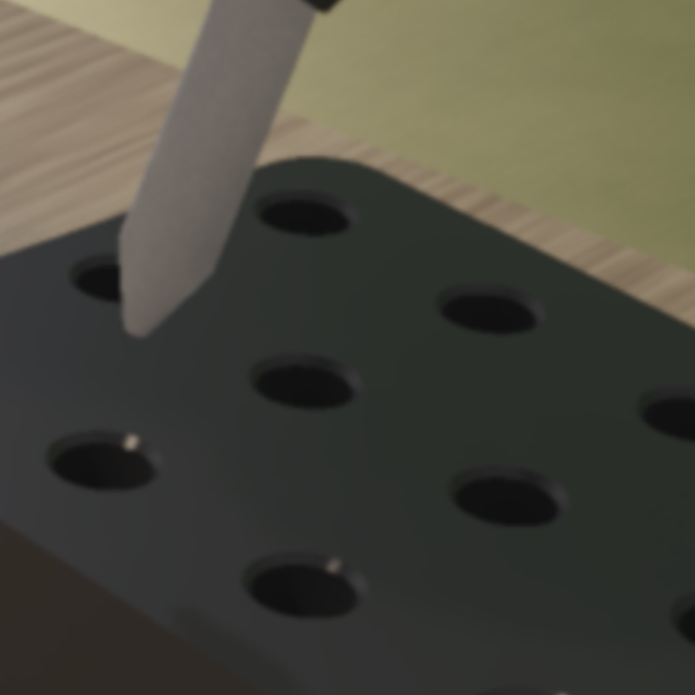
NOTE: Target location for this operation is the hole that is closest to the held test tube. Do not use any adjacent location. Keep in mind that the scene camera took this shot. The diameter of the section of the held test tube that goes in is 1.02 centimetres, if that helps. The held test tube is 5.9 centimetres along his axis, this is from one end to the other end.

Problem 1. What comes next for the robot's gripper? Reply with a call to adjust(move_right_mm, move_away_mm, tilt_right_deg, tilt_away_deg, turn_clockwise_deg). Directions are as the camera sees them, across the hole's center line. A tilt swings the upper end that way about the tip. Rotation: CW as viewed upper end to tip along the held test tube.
adjust(-2.2, 3.7, -16, -4, 0)
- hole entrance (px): (104, 460)
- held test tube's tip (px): (135, 330)
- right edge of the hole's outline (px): (155, 464)
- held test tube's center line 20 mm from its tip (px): (202, 161)
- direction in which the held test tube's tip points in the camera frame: [-0.30, 0.86, 0.42]
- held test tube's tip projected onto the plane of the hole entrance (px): (123, 479)
